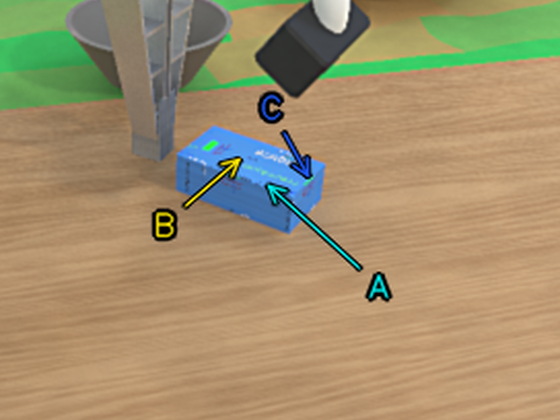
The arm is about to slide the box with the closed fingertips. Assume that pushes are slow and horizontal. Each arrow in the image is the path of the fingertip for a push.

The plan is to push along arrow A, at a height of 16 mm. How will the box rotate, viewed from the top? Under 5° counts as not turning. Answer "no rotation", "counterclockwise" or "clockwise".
no rotation
